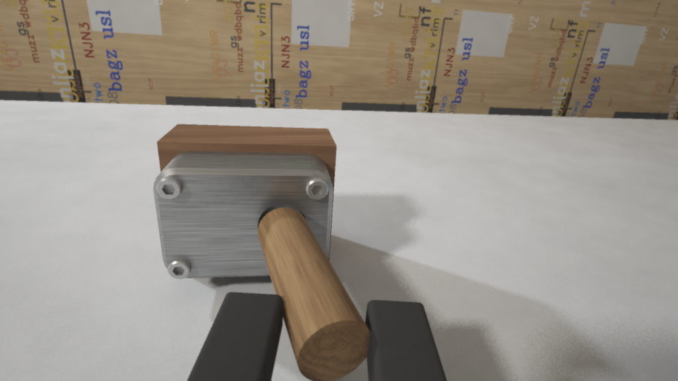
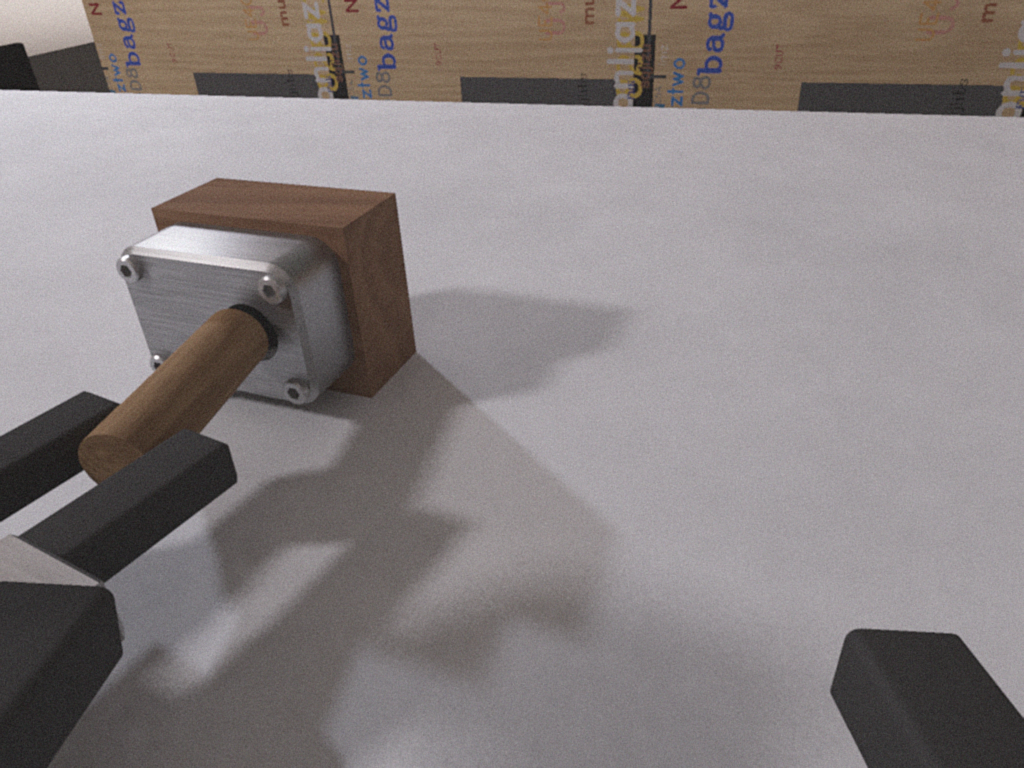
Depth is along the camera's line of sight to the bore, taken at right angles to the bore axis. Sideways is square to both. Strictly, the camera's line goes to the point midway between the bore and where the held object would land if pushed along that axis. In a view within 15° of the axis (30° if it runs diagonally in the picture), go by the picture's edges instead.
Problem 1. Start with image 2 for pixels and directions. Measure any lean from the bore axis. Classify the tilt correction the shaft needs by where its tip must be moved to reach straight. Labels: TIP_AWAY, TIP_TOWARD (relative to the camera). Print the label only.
TIP_TOWARD
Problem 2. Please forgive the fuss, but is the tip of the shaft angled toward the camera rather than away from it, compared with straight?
No
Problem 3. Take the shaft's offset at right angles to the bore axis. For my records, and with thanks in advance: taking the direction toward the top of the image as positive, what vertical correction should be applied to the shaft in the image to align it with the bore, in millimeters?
-1.0 mm
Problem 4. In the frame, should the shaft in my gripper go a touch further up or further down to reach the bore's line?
down
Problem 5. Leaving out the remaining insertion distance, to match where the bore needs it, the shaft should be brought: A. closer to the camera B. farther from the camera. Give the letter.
B
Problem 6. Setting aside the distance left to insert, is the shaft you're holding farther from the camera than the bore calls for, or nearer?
Nearer
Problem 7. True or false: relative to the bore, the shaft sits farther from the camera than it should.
False
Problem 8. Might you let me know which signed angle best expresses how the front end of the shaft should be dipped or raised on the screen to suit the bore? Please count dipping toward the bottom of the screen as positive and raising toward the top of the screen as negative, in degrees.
+7°
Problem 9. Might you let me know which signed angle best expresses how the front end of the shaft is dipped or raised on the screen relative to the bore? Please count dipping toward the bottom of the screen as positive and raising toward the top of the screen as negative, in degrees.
-7°
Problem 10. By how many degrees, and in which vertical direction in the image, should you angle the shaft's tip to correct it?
7° down
